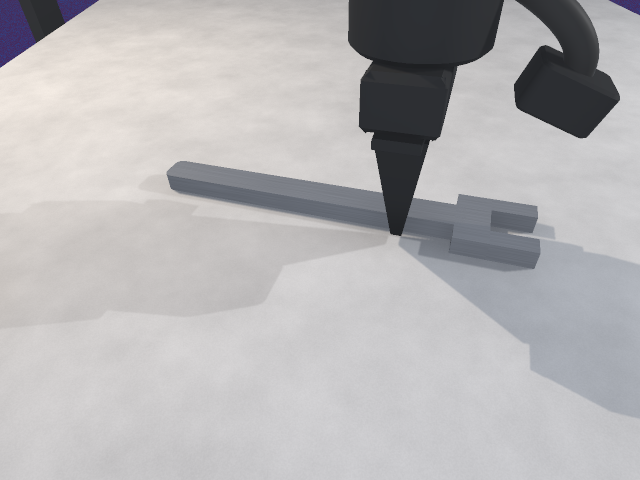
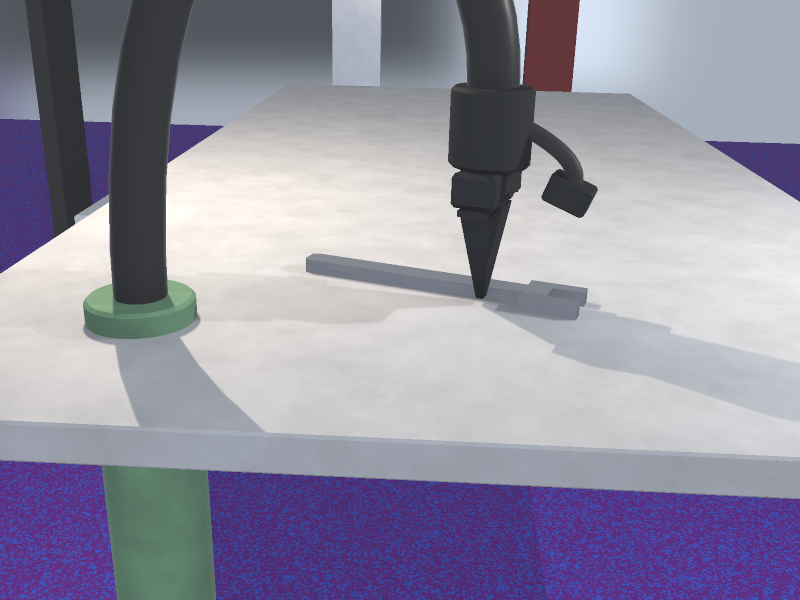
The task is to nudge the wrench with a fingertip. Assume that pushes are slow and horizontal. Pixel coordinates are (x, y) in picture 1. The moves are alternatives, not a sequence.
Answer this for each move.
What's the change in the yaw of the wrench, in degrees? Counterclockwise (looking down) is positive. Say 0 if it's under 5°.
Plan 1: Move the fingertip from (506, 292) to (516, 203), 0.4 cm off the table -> 23
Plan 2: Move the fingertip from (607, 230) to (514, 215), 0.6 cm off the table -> 0
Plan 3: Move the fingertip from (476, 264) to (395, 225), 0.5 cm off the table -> 0
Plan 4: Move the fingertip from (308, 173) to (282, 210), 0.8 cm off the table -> 17
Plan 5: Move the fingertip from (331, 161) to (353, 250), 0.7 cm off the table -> 22
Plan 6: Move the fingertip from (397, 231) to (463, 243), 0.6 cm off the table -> 0
